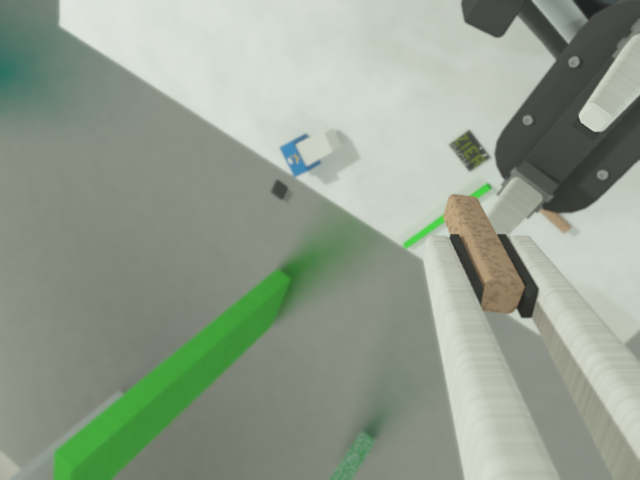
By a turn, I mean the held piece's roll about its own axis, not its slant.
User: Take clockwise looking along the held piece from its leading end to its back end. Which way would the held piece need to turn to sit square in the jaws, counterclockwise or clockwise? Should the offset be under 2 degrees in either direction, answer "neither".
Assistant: Clockwise
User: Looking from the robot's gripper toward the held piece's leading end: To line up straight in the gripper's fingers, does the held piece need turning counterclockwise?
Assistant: Yes
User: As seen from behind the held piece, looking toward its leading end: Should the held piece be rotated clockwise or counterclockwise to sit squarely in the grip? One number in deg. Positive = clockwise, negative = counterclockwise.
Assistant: -8
